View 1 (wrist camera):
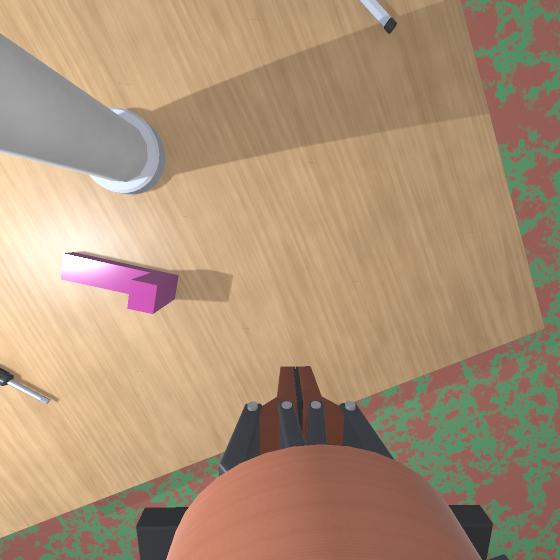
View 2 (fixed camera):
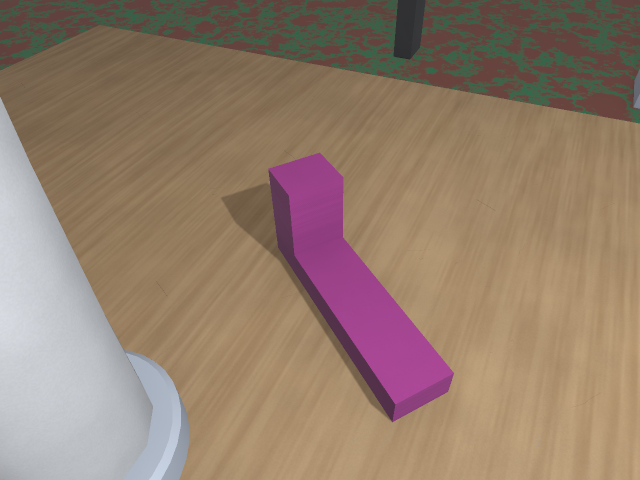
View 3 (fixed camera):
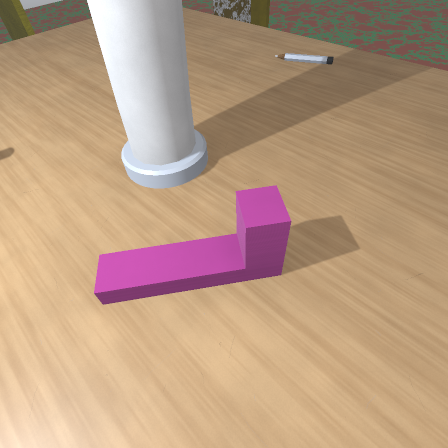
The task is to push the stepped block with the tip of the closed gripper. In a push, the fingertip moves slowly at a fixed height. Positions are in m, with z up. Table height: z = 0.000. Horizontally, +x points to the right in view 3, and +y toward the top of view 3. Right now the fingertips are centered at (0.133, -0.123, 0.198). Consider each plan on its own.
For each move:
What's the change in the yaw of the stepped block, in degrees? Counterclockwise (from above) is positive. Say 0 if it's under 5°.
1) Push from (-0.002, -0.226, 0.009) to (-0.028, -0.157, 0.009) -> 32
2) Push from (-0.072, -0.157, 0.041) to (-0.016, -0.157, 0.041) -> -9
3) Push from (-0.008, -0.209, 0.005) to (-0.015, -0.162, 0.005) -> 27
